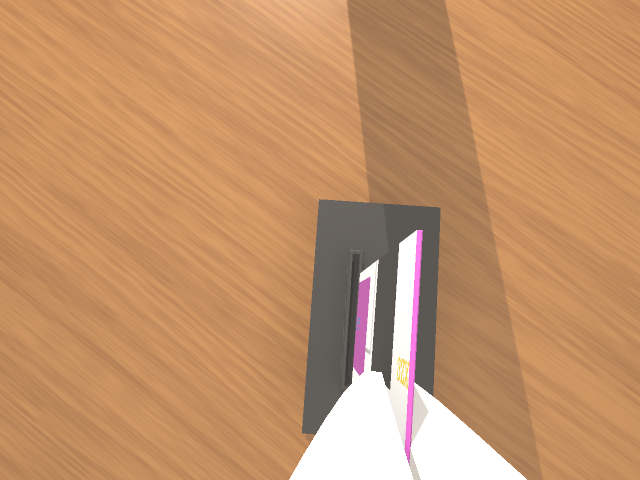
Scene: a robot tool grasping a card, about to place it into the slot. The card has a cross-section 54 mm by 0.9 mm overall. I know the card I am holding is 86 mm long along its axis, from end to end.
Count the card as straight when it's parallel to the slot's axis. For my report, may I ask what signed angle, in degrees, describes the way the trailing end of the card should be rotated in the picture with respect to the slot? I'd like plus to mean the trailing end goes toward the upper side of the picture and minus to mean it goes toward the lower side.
-1.6°
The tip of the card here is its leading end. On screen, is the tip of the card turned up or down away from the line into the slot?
down
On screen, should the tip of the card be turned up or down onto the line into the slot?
up
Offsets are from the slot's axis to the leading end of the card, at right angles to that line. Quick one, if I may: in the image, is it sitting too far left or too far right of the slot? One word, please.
left
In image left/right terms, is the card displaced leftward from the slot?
Yes
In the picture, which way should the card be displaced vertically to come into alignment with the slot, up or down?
Up
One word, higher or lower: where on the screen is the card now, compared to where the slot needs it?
lower
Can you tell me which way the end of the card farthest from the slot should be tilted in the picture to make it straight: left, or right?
Left
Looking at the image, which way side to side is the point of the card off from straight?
Left
